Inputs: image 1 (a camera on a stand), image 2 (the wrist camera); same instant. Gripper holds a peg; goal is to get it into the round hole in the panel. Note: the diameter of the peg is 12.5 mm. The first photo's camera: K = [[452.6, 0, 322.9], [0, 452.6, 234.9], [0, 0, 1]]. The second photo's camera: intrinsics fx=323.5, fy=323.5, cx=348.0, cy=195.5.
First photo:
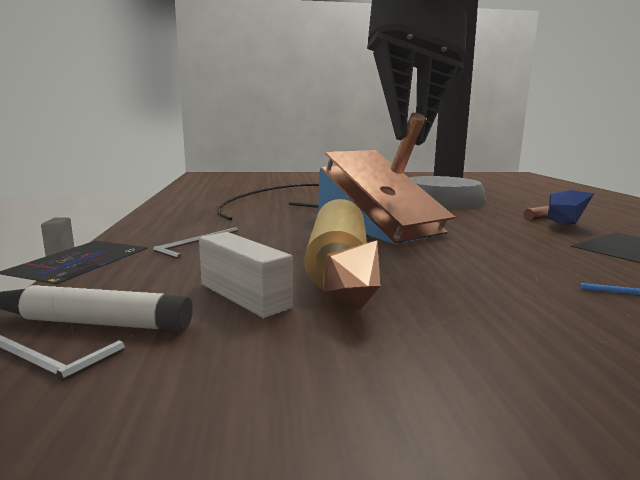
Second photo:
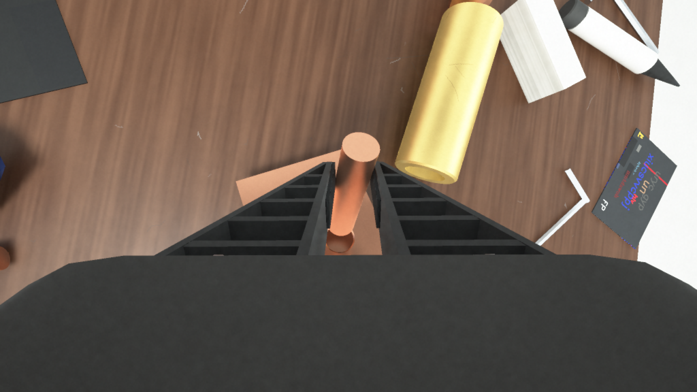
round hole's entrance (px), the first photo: [388, 190]
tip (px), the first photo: [397, 169]
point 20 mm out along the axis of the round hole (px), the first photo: [395, 172]
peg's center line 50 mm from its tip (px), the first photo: [416, 121]
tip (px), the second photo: [340, 223]
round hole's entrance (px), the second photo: [339, 237]
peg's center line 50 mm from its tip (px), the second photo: [358, 155]
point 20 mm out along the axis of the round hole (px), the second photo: [341, 225]
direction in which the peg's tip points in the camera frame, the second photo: [-0.14, 0.53, 0.84]
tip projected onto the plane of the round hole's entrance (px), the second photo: [338, 237]
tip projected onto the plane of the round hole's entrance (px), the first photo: [389, 190]
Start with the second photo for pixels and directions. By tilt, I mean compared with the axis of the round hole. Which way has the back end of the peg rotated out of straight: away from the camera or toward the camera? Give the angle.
Away from the camera, 8.3°
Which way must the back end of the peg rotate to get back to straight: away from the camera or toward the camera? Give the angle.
Toward the camera, 8.3°
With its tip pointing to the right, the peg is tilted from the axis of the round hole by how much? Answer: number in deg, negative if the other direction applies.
-2.2
